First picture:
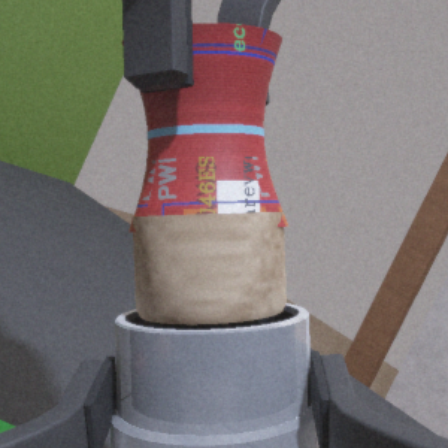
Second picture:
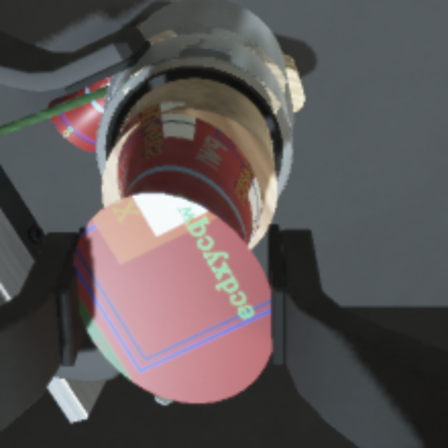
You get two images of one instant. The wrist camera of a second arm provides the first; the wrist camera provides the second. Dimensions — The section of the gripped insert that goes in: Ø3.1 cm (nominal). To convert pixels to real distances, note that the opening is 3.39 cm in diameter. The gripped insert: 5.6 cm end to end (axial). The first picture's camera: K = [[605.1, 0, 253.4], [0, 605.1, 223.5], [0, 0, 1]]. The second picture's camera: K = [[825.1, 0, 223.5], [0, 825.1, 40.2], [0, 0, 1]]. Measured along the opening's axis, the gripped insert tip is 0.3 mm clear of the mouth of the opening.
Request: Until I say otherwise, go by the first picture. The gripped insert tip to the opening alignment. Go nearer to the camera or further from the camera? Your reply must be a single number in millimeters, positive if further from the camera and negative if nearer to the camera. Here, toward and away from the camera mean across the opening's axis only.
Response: -0.4
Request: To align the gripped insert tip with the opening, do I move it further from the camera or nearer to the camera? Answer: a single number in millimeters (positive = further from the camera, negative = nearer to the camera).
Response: -0.4
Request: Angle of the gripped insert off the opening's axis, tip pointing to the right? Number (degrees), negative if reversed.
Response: 0
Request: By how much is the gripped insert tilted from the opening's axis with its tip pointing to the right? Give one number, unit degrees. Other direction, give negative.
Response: 0
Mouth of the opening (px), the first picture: [212, 313]
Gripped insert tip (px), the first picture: [212, 311]
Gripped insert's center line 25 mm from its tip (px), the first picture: [207, 191]
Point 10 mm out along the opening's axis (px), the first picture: [211, 265]
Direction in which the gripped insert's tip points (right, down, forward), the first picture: [0.03, 1.00, 0.01]
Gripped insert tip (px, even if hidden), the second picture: [195, 150]
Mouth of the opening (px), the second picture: [194, 151]
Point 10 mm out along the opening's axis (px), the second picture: [191, 171]
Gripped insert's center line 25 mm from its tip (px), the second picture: [187, 204]
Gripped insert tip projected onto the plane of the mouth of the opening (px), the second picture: [195, 149]
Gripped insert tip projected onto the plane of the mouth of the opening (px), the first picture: [212, 313]
